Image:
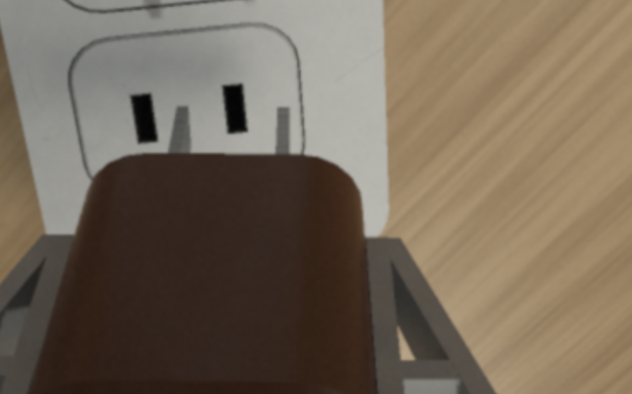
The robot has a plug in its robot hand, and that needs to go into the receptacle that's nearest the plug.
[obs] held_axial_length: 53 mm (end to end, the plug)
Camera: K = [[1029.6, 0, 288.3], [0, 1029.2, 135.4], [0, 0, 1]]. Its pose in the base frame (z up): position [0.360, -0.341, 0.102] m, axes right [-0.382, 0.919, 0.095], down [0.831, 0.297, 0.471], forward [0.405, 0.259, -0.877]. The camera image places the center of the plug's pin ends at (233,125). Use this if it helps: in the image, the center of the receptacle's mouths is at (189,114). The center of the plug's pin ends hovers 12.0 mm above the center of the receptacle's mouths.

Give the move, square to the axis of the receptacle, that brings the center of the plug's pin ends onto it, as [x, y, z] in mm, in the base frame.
[6.0, -3.7, 0.0]
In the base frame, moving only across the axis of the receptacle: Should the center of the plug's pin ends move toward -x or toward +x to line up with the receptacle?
+x
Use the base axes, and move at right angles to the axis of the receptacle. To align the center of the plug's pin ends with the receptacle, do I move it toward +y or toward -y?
-y
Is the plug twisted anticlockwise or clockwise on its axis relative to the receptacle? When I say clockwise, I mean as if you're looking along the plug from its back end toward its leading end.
clockwise
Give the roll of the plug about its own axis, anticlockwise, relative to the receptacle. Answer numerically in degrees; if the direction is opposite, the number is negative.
-4
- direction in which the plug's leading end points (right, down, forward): [0.01, -0.56, 0.83]
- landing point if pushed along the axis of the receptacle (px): (229,85)
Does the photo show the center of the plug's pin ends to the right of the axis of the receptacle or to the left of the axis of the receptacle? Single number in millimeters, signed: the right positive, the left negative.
5.8
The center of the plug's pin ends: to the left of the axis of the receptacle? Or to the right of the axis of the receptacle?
right
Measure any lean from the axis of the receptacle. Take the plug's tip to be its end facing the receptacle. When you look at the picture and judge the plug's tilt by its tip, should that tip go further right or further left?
The tip should go further left.
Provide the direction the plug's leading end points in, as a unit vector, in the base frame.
[-0.14, 0.06, -0.99]
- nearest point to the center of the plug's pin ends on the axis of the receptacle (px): (190,156)
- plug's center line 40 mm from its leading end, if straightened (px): (254,322)
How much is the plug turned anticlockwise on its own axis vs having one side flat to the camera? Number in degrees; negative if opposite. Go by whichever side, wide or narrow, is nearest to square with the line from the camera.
7
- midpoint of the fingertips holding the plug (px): (221,258)
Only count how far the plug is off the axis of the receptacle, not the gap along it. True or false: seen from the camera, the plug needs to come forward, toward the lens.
False
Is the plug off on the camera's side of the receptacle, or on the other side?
the camera's side
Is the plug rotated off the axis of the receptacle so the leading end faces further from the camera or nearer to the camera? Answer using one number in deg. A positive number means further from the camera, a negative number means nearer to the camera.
-6
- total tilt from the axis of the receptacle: 9°
